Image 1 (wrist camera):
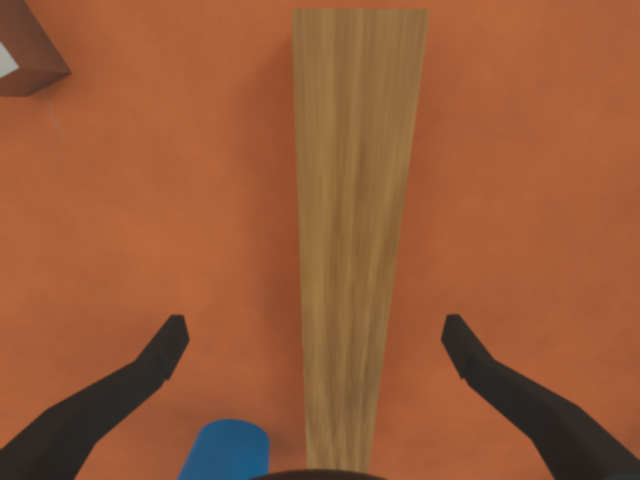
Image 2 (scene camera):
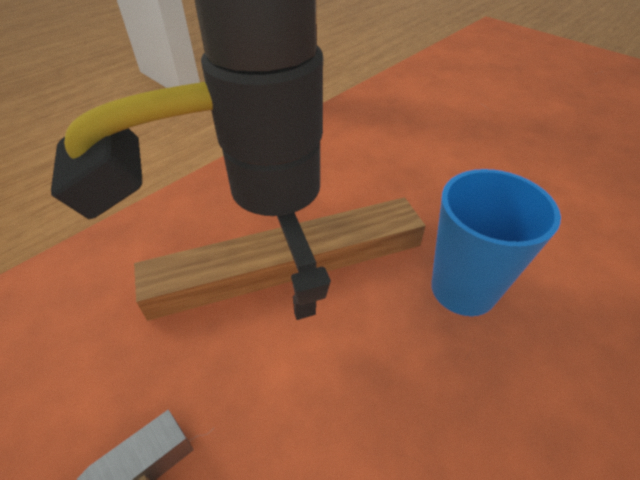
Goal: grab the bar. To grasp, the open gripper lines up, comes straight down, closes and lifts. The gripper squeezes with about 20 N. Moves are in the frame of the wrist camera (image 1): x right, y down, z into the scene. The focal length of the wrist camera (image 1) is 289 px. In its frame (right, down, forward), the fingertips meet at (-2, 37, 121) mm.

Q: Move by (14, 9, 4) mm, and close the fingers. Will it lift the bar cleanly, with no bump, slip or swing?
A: No.
